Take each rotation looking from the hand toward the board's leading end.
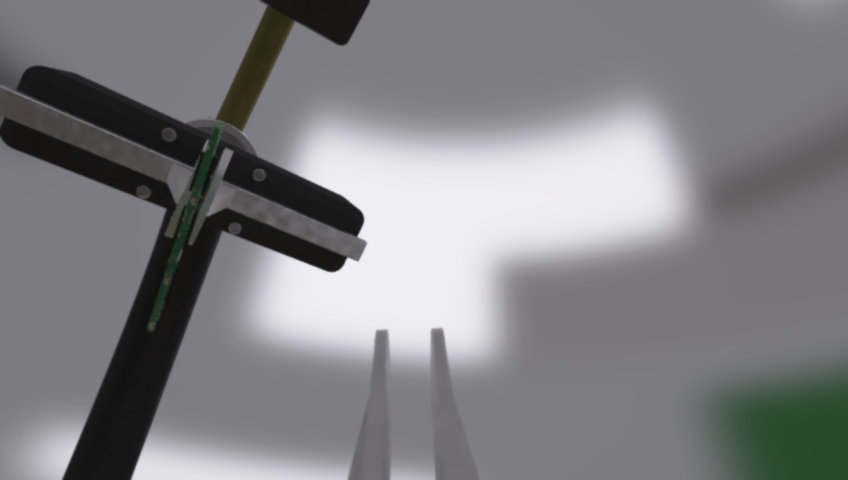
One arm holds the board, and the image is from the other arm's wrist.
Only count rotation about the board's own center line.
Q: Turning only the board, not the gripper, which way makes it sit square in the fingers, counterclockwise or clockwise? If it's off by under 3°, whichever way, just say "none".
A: counterclockwise
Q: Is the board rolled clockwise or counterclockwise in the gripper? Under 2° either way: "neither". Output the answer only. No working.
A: clockwise
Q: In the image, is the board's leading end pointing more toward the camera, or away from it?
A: toward
